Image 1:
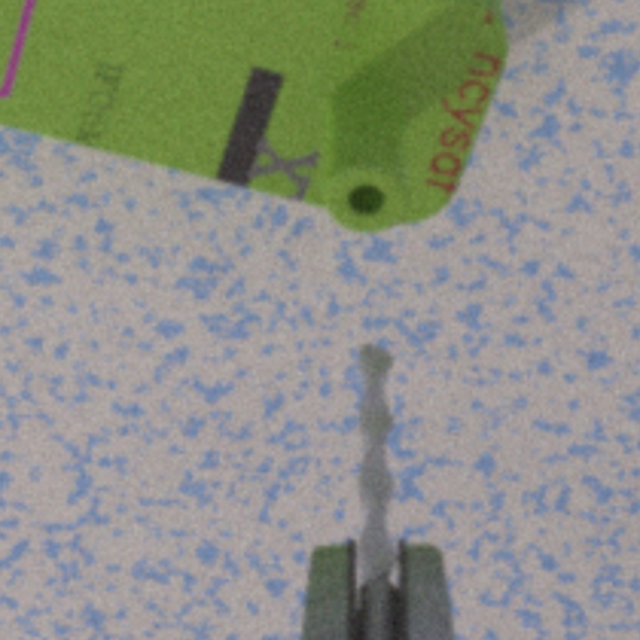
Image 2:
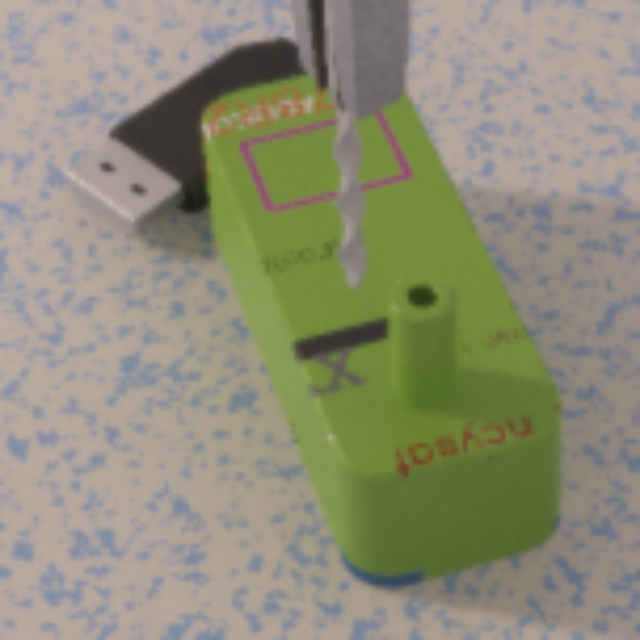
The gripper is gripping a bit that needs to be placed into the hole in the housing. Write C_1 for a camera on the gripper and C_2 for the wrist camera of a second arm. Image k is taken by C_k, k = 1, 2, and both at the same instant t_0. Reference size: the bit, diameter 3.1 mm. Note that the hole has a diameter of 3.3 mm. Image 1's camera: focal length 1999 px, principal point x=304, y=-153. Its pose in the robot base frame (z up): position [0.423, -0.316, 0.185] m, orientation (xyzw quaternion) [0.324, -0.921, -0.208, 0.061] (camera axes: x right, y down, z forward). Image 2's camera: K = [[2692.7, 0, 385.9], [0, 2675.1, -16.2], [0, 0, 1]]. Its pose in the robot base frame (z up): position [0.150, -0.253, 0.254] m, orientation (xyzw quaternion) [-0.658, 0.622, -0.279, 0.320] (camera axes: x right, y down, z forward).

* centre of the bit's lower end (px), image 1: x=376, y=352
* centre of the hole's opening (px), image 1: x=366, y=201
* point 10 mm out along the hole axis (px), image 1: x=367, y=270
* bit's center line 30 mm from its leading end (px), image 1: x=378, y=615
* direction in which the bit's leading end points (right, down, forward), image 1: [0.03, -0.42, 0.91]
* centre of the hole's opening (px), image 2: x=422, y=295
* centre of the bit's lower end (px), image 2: x=353, y=278
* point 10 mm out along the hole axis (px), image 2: x=420, y=231
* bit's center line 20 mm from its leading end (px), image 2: x=346, y=141
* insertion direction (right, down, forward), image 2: [0.03, 0.77, 0.64]
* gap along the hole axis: 9.2 mm
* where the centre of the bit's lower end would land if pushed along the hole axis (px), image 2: x=357, y=336
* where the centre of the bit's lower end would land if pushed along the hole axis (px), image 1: x=375, y=286
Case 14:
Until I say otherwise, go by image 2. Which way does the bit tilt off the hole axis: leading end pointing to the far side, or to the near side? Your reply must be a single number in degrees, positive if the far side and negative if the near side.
0
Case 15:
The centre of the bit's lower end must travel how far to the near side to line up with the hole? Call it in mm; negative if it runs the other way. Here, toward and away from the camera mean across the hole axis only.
-5.8
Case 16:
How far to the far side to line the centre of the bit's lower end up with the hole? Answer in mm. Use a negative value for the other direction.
5.8
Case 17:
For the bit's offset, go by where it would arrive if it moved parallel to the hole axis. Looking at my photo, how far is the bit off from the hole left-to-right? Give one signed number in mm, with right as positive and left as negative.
-7.4 mm
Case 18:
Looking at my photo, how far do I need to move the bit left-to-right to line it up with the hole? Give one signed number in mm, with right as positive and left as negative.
+7.4 mm
